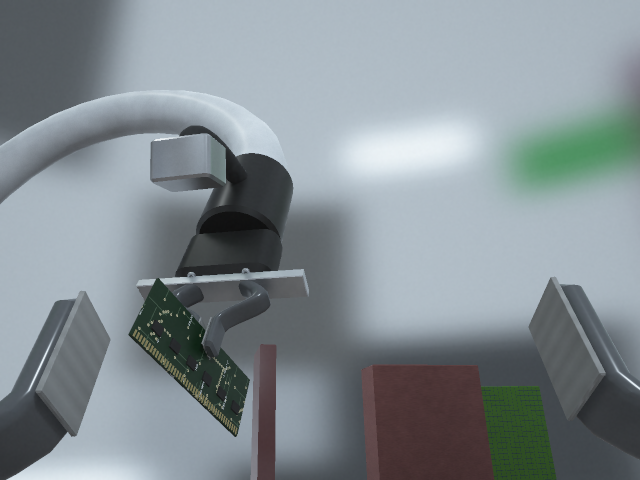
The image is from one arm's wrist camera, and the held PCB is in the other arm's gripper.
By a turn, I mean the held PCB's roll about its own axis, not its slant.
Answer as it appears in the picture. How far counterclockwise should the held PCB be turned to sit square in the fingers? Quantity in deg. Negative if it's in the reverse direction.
-16
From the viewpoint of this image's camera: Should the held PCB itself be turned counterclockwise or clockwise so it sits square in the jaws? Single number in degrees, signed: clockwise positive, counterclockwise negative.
16
